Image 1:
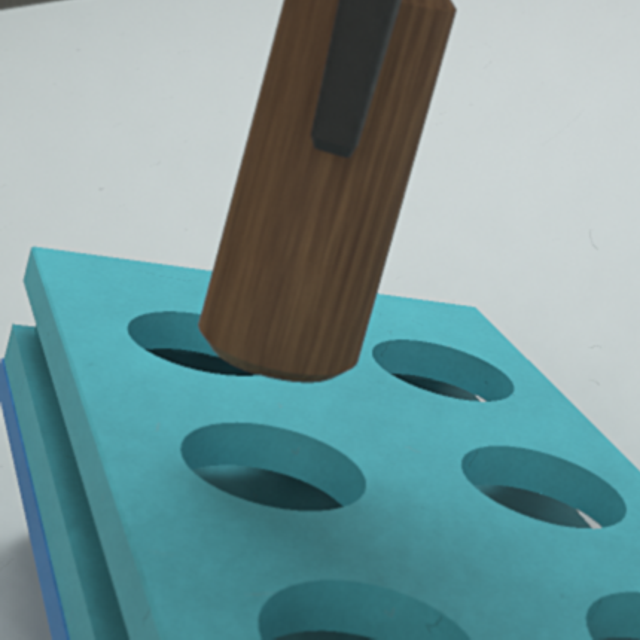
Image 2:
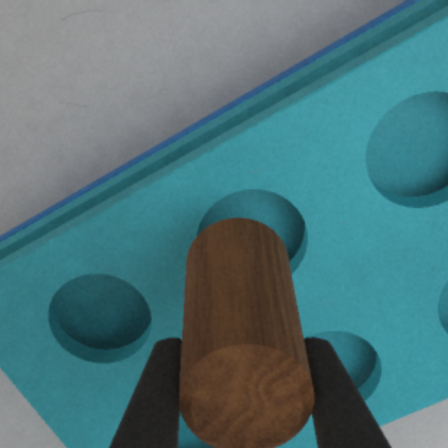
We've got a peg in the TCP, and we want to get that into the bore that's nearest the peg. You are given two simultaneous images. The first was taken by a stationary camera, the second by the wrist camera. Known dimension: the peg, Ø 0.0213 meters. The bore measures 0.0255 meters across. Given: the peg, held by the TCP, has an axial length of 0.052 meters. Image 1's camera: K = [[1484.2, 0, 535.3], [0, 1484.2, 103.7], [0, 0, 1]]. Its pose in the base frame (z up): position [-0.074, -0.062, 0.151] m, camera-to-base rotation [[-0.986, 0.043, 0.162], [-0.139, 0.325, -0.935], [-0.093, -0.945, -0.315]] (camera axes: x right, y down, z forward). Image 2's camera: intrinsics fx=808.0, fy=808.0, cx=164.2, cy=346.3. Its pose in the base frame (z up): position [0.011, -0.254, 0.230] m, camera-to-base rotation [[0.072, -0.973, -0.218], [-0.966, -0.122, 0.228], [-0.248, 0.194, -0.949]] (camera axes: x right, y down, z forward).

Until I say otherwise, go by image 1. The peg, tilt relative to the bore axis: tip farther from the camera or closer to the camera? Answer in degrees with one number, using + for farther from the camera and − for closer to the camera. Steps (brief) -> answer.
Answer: If it were straight, the peg would be seen about 70° from end-on
It's seen about 70° from end-on
Its tail end leans 70 - 70 = 0°
Answer: 0
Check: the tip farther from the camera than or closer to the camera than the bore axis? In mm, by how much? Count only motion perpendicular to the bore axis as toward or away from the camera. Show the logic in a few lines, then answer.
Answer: Image 1: tip at (275, 354), bore at (274, 464)
Image 2: tip at (236, 260), bore at (251, 241)
Let g be the gap along the axis, d the offset away from image 1's camera, and s the offset to the right in image 1
s ≈ -3.7 mm
In image 1 it looks 13.4 mm out along the axis: 0.91 g + 0.41 d = 13.4
In image 2 it looks -3.5 mm across the axis (right is positive): 1.0 d + 0.02 s = -3.5
Solving: g = 16.3 mm, d = -3.4 mm
Answer: 3.4 mm closer
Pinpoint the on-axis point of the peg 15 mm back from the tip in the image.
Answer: (304, 247)
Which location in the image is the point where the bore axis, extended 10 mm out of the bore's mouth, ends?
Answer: (293, 396)
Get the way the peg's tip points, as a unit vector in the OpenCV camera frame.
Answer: [-0.28, 0.95, 0.14]
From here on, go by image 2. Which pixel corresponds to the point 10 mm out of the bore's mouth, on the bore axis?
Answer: (253, 261)
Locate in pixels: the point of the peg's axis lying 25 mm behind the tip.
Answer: (240, 321)
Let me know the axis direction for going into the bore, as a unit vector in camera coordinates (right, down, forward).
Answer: [0.05, -0.53, 0.85]
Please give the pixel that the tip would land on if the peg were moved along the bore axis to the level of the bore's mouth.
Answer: (234, 229)
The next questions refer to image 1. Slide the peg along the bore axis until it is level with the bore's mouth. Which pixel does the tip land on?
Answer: (244, 468)
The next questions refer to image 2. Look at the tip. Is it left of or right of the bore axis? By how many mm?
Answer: 3.6 mm left
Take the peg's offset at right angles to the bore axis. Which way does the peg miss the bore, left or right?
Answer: left
